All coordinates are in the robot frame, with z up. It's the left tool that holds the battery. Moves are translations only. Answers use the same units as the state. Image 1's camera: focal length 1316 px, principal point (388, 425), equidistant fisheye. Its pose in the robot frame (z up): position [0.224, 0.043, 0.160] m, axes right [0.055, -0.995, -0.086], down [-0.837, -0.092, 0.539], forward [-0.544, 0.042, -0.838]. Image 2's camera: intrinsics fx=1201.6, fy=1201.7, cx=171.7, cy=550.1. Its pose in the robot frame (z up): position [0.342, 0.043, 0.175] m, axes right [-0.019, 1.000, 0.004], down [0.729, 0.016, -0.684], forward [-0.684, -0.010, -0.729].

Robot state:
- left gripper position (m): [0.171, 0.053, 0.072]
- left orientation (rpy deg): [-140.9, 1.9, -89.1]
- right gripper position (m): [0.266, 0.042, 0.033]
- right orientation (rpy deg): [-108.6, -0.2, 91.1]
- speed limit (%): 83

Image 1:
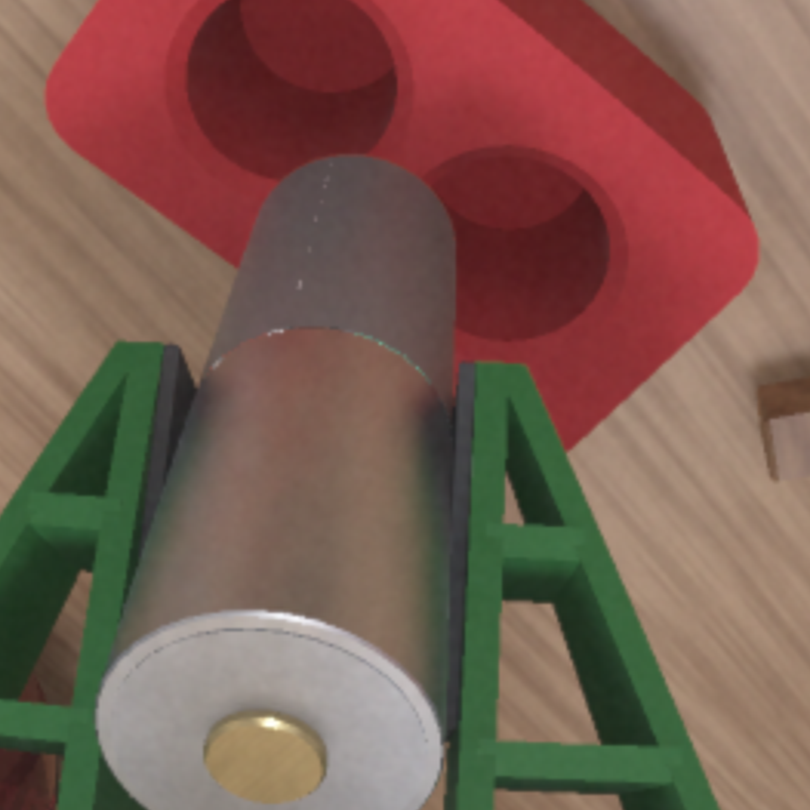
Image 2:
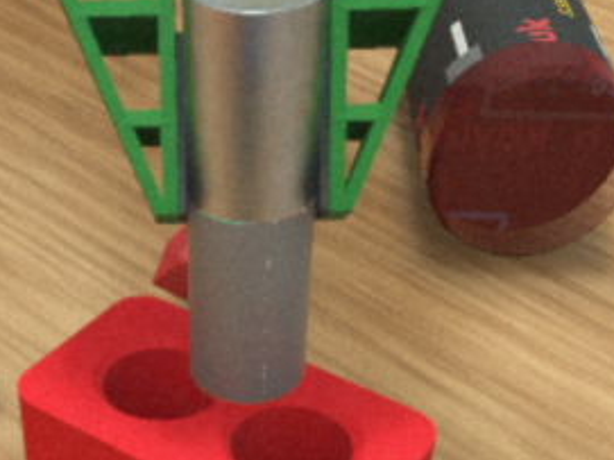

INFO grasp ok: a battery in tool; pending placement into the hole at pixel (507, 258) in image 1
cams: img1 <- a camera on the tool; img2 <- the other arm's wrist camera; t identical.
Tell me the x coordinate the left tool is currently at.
0.171 m
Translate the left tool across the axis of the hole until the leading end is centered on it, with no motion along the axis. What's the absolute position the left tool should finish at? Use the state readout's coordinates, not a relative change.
[0.170, 0.037, 0.072]
